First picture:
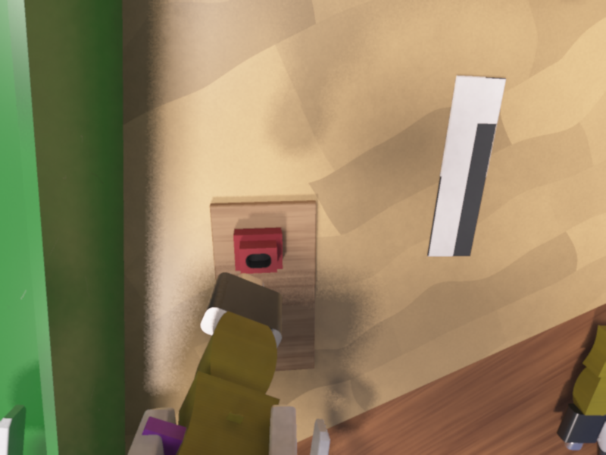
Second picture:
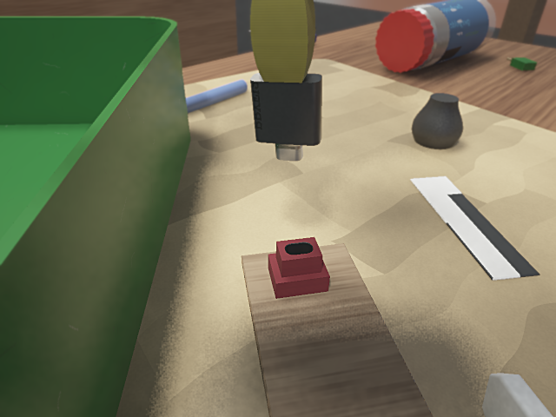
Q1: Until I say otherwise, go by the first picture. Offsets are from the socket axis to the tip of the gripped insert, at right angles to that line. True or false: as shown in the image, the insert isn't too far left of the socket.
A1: False
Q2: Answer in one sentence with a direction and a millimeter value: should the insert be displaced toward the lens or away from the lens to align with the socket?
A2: It should be displaced 6 mm away from the lens.
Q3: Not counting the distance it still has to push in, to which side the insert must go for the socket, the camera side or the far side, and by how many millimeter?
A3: To the far side, 6 mm.
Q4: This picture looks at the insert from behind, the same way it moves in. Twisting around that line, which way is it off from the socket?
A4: Clockwise.
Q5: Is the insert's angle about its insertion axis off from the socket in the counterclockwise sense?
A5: No.
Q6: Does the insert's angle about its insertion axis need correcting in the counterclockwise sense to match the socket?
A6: Yes.
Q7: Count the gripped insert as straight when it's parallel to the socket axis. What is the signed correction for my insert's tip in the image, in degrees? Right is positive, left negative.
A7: -3.8°
